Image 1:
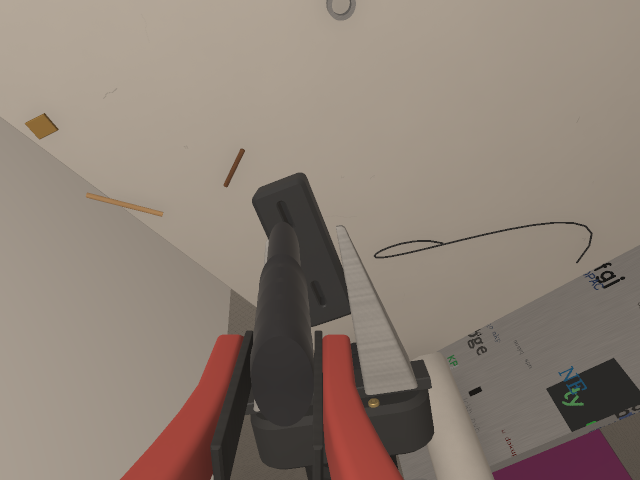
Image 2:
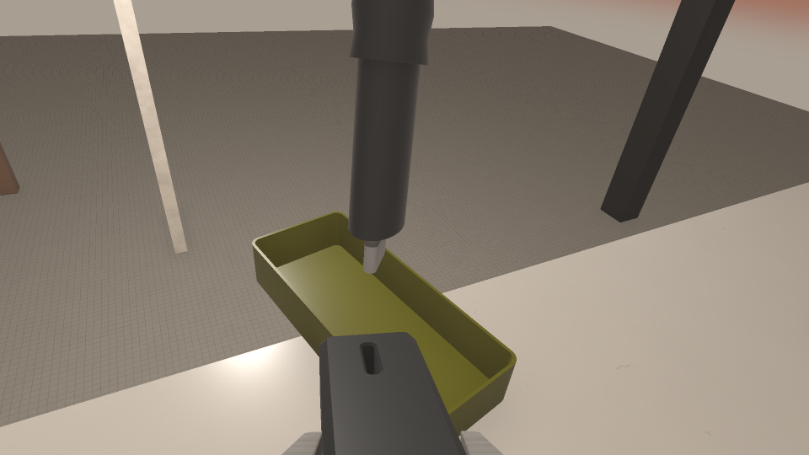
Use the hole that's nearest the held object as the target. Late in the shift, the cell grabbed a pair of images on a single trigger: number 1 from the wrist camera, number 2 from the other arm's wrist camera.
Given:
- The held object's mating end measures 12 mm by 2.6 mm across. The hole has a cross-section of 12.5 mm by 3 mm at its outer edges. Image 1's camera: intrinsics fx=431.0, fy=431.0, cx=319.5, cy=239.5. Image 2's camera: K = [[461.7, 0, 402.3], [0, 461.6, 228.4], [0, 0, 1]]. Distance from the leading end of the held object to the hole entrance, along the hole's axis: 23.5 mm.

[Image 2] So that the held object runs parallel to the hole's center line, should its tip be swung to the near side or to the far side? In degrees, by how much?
Near side, 4 degrees
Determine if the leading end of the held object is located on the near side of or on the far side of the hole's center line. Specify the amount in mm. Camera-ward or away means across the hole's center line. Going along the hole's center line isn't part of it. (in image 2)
Near side, 2.8 mm
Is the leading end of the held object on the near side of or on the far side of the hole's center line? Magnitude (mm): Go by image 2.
Near side, 2.8 mm
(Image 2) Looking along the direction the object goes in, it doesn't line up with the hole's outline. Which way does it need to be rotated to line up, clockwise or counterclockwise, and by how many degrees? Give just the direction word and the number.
counterclockwise 19
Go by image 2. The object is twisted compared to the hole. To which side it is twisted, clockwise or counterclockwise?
Clockwise
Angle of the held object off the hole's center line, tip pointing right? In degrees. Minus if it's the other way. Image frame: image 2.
-3
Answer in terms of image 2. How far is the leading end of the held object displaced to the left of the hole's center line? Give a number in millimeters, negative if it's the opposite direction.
-0.4
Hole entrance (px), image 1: (285, 216)
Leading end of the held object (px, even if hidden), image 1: (284, 241)
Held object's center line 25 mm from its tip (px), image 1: (283, 272)
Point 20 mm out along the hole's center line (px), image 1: (281, 231)
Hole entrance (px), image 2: (370, 357)
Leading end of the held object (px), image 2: (374, 261)
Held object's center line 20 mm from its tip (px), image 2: (381, 164)
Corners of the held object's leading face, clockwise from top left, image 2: (373, 251), (385, 252), (374, 274), (362, 272)
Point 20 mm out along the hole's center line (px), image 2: (372, 273)
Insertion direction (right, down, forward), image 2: [-0.03, 0.96, 0.27]
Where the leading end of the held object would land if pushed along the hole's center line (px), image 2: (372, 364)
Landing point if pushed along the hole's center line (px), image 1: (288, 222)
